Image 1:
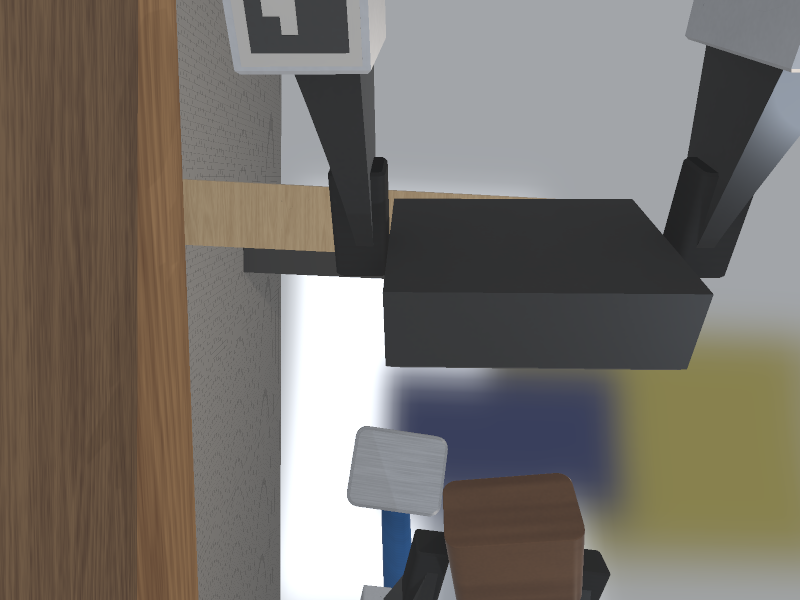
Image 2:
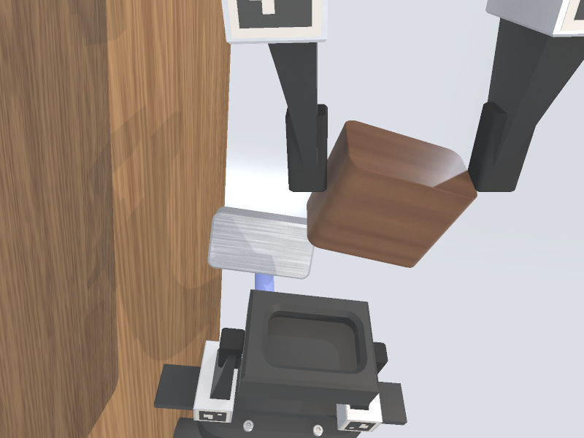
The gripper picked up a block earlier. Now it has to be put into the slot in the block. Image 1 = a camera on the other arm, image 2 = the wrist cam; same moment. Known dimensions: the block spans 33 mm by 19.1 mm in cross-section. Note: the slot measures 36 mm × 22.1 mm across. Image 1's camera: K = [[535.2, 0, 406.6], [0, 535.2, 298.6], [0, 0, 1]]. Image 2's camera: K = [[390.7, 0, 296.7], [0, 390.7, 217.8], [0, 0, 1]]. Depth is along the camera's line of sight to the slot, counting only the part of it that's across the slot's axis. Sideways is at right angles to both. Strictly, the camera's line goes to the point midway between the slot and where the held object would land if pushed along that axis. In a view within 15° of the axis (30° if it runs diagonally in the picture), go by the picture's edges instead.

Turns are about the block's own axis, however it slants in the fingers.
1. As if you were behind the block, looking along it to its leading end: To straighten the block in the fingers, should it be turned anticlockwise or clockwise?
Clockwise

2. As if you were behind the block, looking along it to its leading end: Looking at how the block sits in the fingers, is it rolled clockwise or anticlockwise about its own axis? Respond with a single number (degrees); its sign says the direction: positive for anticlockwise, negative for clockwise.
2.0

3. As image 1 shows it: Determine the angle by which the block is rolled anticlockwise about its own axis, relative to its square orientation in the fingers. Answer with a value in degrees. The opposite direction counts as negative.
-2.0

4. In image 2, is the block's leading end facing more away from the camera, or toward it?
Away
